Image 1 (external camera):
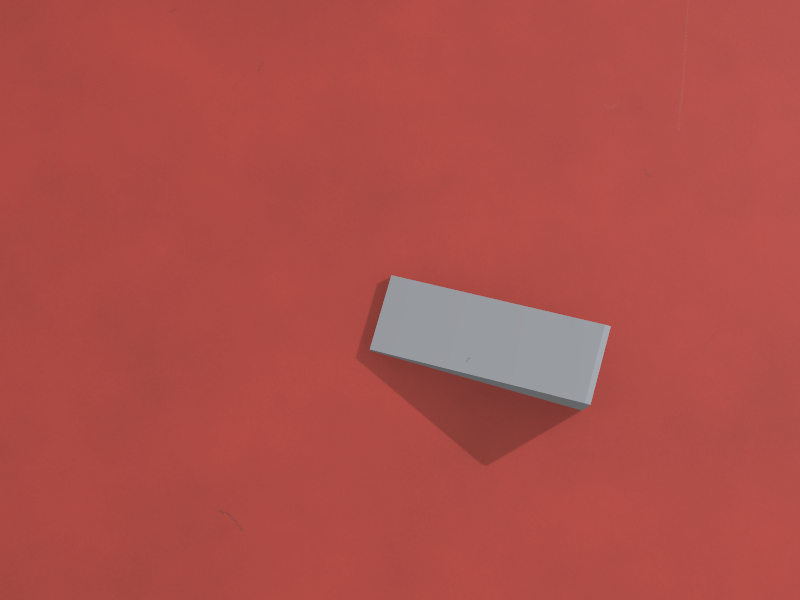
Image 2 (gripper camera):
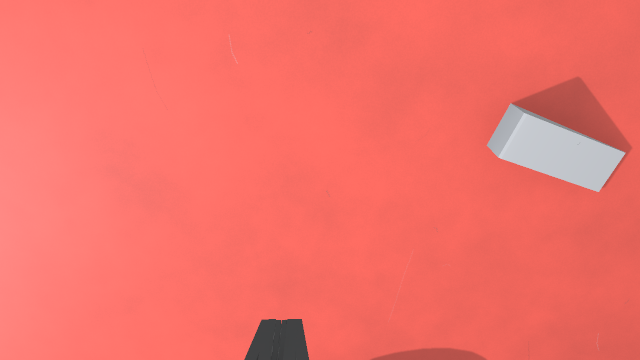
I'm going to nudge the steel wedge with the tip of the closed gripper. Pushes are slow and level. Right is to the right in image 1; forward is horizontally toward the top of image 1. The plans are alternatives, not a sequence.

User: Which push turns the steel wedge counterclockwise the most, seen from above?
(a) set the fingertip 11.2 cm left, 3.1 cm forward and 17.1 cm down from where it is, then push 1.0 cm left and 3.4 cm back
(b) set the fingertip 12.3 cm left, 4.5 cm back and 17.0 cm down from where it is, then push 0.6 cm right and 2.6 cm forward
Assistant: (b)

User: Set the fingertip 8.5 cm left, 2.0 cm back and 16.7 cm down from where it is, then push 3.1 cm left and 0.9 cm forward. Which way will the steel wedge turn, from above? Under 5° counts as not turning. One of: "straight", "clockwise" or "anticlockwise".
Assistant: straight

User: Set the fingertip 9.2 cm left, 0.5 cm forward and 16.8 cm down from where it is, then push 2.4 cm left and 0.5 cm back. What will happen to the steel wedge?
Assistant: It slides along with almost no turn.

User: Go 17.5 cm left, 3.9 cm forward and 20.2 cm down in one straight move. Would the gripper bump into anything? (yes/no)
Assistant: yes

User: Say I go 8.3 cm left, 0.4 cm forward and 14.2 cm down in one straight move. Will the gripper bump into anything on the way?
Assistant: No.

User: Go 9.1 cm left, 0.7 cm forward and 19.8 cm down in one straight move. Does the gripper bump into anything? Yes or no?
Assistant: Yes
